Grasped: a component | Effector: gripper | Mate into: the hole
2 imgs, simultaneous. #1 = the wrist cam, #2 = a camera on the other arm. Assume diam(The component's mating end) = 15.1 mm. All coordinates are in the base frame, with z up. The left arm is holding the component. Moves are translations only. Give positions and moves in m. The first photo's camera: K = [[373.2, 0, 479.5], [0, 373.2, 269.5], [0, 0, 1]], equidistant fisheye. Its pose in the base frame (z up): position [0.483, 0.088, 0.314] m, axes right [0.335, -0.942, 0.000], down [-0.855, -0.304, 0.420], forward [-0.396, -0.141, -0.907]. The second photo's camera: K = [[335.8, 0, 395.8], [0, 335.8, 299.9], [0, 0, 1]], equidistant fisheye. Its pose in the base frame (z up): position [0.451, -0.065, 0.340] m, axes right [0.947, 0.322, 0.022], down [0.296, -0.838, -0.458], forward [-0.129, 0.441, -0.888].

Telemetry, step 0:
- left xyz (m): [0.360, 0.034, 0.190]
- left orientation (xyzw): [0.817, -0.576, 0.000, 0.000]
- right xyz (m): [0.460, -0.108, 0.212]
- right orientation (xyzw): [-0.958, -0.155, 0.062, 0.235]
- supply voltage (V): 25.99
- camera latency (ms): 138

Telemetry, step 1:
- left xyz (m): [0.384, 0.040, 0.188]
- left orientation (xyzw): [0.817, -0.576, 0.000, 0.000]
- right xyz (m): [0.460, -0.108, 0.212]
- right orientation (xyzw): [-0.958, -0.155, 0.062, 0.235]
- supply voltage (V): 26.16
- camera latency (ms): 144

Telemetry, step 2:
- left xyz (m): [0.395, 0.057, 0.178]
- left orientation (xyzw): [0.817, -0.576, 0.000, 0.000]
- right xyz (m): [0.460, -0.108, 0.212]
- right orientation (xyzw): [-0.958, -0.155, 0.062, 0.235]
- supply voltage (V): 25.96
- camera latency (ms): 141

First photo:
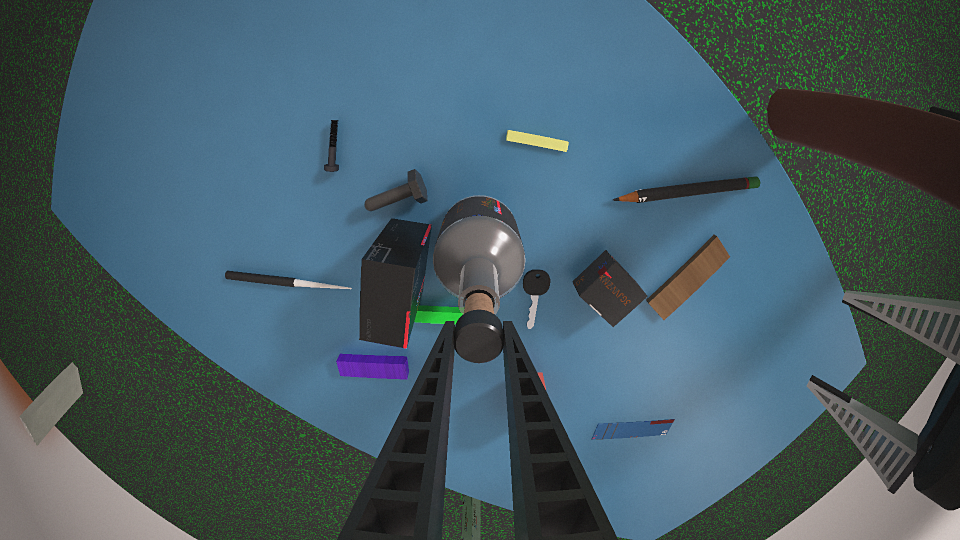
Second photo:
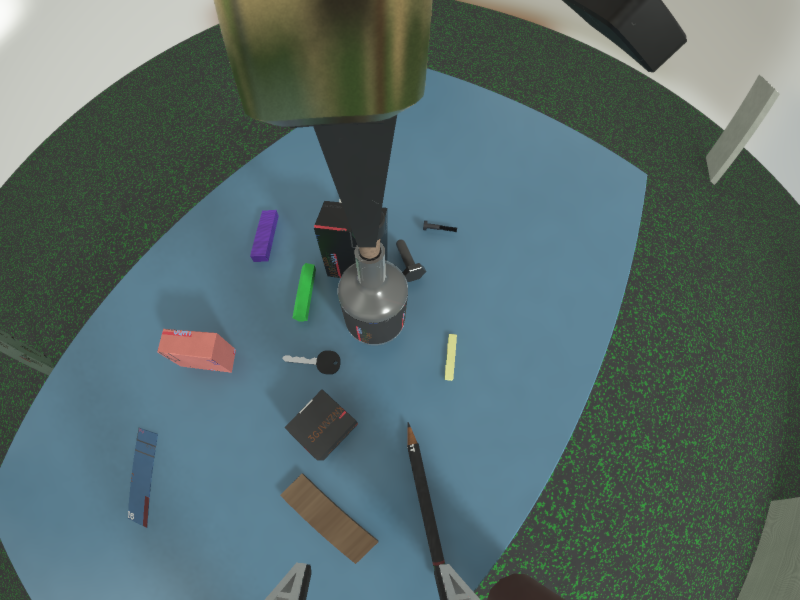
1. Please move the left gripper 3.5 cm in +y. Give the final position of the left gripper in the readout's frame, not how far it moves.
[0.395, 0.092, 0.178]
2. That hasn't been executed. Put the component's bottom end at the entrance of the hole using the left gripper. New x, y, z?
[0.395, 0.057, 0.177]
